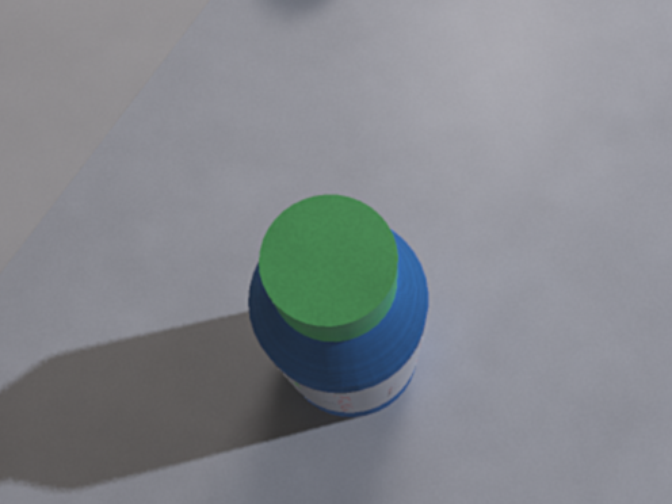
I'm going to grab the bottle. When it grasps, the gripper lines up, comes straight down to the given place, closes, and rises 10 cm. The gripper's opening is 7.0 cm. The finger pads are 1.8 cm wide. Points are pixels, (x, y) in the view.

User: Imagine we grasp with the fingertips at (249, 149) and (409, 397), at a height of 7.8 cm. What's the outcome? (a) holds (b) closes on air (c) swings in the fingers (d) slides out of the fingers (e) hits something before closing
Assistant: a
